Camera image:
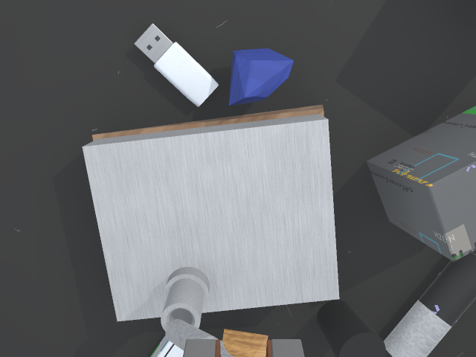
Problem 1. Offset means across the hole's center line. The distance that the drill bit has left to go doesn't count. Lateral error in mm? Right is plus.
-1.0 mm
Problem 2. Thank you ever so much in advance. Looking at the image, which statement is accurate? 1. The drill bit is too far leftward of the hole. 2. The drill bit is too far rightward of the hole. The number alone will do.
1
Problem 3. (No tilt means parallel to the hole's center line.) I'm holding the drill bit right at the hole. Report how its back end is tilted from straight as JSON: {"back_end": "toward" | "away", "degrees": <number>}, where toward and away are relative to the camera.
{"back_end": "toward", "degrees": 27}
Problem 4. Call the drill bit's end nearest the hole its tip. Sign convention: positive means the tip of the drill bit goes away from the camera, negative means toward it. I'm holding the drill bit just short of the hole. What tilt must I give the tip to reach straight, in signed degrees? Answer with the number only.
-27
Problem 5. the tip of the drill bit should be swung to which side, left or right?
right
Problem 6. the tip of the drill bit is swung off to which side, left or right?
left
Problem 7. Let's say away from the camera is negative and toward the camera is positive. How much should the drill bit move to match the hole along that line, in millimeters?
+3.1 mm
